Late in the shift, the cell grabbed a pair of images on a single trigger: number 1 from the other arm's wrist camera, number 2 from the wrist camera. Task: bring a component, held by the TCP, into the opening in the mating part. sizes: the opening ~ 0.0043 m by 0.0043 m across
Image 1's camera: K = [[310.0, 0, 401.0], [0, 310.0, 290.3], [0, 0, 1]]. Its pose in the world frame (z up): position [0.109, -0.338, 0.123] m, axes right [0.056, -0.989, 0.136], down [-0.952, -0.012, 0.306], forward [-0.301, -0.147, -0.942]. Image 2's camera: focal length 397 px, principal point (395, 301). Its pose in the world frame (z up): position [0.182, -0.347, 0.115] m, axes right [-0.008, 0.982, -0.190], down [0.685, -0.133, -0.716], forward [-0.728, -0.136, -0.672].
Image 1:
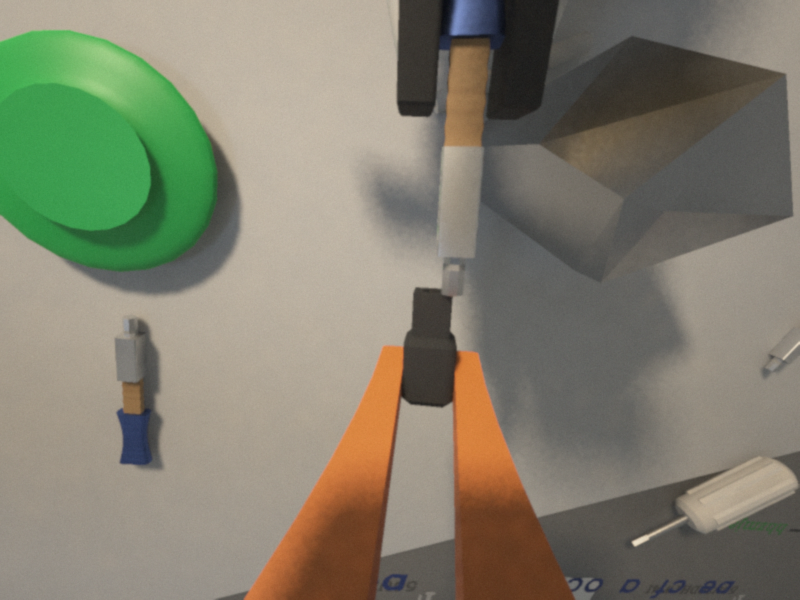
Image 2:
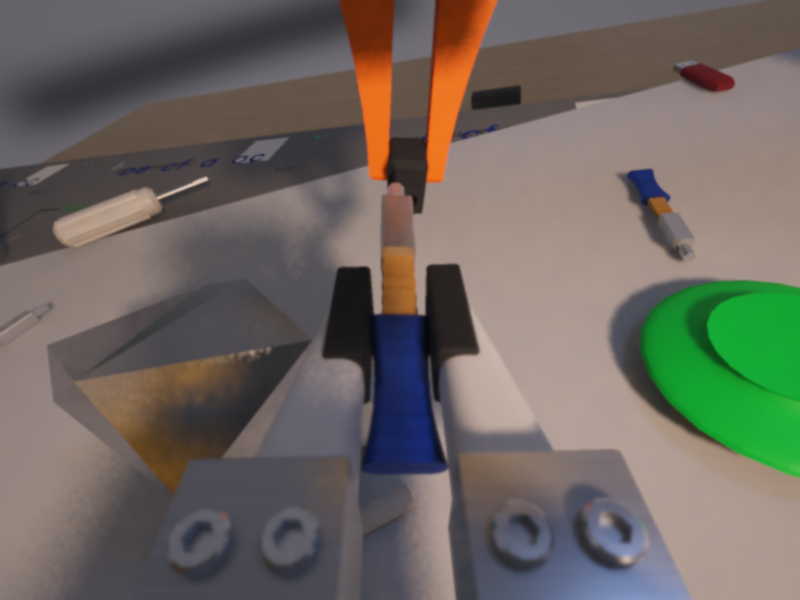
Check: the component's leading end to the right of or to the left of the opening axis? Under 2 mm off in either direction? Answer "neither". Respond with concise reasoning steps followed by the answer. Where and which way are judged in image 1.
Leading end at (451, 294), opening at (433, 291)
Gap along the axis ≈ 0.2 mm
Pushed straight in, it lands at (451, 295)
Its miss has a component of 18.8 px right
Scale that way ≈ 5.02 px/mm
Offset = 18.8 / 5.02 = 3.7 mm
=> Right
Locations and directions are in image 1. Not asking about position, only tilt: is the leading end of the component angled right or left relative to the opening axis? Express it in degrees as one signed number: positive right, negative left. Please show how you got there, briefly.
Leading end at (451, 294)
30 mm back along its center line: (463, 125)
If it were straight, that would be at (463, 128)
The difference has a component of 0.4 px right
At about 5.78 px/mm, that's 0.4 / 5.78 = 0.1 mm
Its rear end leans asin(0.1 / 30) = 0° that way
=> 0
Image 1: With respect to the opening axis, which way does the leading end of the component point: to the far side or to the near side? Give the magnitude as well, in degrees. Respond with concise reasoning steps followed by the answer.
If it were straight, the component would be seen about 80° from end-on
It's seen about 77° from end-on
Its rear end leans 80 - 77 = 3° to the near side, so its leading end points to the far side
=> Far side, 3°
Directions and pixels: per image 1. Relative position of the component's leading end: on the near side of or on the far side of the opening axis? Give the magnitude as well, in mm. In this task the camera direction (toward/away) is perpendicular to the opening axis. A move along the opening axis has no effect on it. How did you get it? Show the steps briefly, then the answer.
Image 1: leading end at (451, 294), opening at (433, 291)
Image 2: leading end at (395, 189), opening at (408, 201)
Let g be the gap along the axis, d the offset away from image 1's camera, and s the offset to the right in image 1
s ≈ 3.8 mm
In image 1 it looks -0.4 mm out along the axis: 0.99 g + 0.17 d - 0.01 s = -0.4
In image 2 it looks -3.1 mm out along the axis: 0.59 g + 0.79 d - 0.13 s = -3.1
Solving: g = 0.2 mm, d = -3.5 mm
=> Near side, 3.5 mm
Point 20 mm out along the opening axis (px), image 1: (438, 190)
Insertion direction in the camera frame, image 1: [-0.04, 0.98, 0.18]
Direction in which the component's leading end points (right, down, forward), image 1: [-0.03, 0.98, 0.22]
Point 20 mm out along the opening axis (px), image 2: (412, 255)
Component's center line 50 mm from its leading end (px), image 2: (401, 357)
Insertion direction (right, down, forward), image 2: [-0.02, -0.77, 0.63]
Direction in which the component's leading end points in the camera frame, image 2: [-0.02, -0.74, 0.67]
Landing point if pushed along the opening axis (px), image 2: (395, 189)
